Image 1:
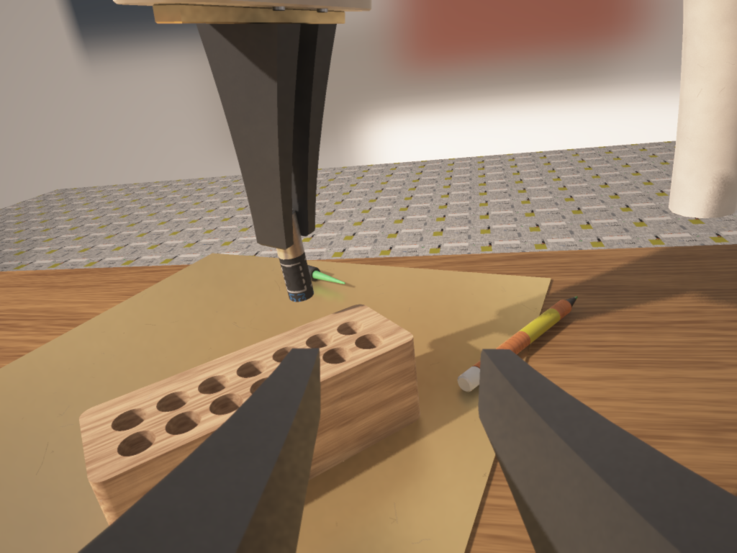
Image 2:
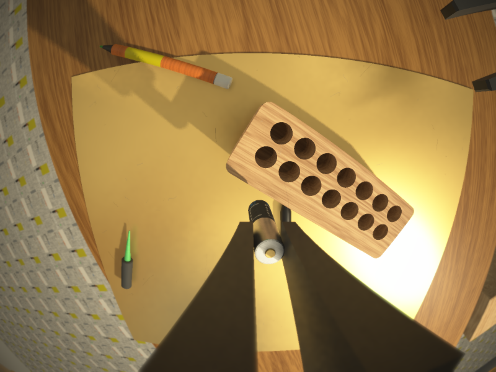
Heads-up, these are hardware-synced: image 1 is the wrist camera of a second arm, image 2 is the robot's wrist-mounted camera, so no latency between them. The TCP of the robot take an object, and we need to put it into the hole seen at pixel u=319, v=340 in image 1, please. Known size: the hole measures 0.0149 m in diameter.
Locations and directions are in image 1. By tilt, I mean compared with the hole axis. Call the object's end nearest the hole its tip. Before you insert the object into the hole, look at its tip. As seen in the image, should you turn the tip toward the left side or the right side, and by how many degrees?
The left side, 3 degrees
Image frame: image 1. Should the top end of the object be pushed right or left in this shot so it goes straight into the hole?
Right.
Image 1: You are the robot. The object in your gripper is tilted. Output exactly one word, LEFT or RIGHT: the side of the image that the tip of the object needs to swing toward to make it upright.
LEFT
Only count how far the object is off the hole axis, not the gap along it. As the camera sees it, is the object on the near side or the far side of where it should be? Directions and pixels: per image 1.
the far side
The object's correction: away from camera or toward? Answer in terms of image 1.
Toward the camera.
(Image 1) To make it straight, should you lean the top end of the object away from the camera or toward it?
away
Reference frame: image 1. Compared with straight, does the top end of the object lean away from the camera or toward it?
toward
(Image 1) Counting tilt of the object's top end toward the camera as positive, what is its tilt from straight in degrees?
3°
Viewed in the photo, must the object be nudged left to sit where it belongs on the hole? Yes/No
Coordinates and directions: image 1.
No
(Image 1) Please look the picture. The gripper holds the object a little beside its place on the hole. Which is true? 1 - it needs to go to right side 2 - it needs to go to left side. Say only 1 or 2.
1
